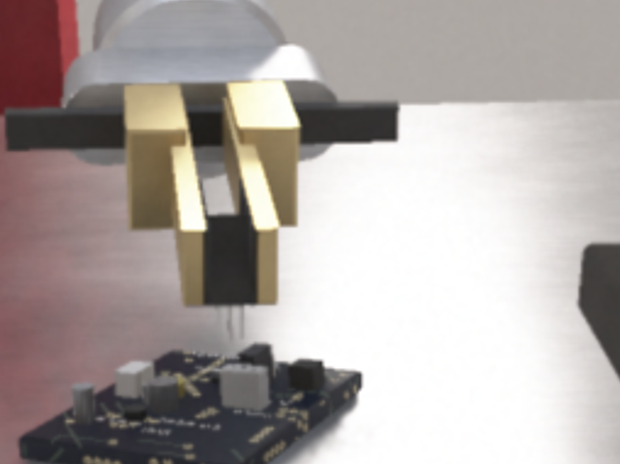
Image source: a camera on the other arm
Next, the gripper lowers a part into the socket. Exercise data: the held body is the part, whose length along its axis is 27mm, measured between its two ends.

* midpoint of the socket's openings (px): [243, 367]
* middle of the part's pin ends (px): [230, 340]
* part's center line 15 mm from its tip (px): [229, 270]
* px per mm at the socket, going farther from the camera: 1.4
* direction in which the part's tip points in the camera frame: [0.02, 1.00, -0.05]
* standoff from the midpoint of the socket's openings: 5.9 mm
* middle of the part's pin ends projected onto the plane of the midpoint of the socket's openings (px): [232, 366]
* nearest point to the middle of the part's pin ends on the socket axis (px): [242, 341]
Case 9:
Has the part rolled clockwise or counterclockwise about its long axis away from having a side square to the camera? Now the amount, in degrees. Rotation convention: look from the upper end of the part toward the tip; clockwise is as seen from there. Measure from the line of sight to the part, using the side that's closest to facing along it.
Unclear from this view: probably between 18 degrees clockwise and 25 degrees counterclockwise. A closer look or another angle would help.
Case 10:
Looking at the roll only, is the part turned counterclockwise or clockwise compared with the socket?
counterclockwise
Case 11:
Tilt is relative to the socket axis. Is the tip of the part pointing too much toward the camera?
Yes
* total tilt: 12 degrees
